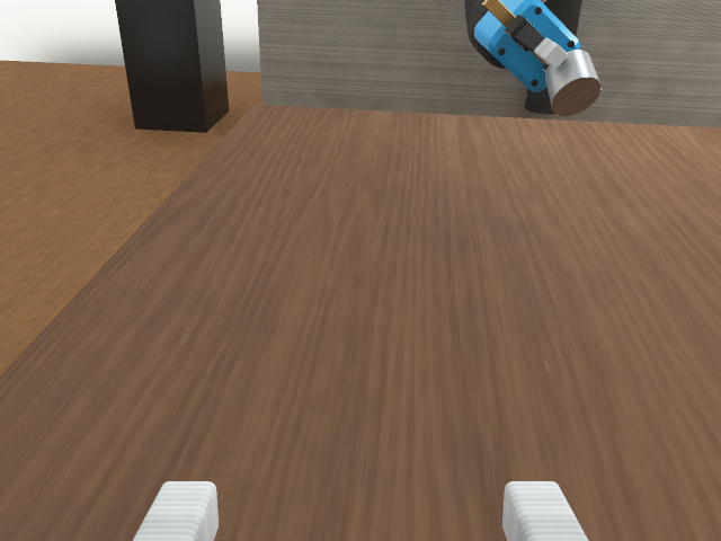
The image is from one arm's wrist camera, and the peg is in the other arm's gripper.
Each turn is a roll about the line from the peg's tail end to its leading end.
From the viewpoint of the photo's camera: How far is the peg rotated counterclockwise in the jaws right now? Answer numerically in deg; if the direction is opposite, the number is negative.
-8
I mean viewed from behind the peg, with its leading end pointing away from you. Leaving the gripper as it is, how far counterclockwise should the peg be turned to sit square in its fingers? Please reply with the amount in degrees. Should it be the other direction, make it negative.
-8
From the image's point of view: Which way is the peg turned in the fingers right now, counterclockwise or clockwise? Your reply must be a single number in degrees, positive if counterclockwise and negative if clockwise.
-8
